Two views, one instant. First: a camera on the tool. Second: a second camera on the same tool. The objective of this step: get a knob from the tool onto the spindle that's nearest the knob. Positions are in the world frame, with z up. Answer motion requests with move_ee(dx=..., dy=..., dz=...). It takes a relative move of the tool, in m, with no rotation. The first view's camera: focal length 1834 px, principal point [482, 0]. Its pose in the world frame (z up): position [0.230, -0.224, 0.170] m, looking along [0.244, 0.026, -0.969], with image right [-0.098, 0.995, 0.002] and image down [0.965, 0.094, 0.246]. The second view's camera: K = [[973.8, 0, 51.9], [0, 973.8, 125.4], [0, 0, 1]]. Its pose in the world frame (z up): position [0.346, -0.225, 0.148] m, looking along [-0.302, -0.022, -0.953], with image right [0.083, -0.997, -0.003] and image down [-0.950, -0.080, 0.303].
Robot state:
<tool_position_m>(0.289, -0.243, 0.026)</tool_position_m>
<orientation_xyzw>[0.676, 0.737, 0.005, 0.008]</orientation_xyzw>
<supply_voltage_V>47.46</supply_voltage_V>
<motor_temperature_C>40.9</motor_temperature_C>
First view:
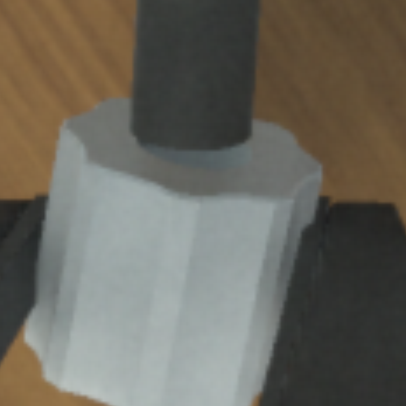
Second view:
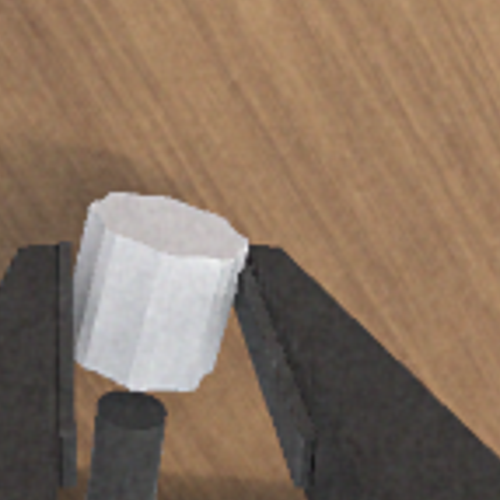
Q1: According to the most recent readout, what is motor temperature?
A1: 40.9 C
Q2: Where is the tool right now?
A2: (0.289, -0.243, 0.026)
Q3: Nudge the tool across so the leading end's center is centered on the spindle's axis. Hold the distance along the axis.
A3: move_ee(dx=0.000, dy=0.001, dz=0.008)
